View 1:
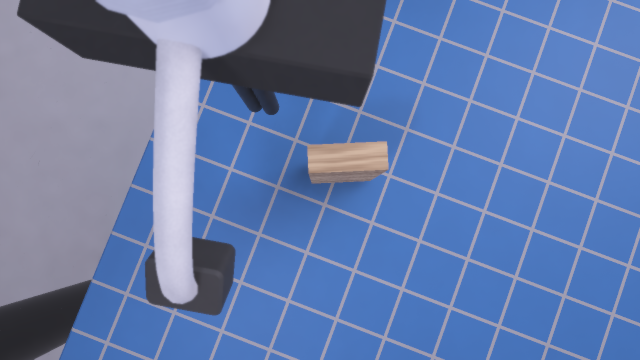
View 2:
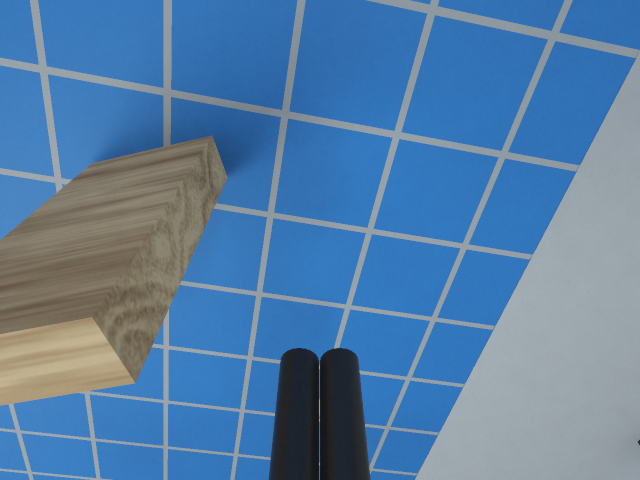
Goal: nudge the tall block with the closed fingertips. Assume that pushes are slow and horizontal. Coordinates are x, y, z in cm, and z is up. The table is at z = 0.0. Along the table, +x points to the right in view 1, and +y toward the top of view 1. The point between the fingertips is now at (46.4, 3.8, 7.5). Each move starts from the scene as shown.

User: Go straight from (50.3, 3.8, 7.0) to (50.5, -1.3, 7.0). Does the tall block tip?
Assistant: Yes.

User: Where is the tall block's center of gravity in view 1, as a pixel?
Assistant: (343, 165)

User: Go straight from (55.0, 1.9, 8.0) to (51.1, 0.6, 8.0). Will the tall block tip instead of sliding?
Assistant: Yes.
